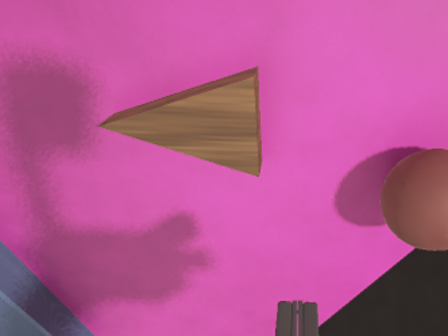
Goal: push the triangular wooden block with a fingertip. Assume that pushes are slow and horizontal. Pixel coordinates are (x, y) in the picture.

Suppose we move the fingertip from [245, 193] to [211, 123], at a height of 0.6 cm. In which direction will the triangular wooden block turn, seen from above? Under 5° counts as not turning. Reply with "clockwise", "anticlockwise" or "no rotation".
anticlockwise
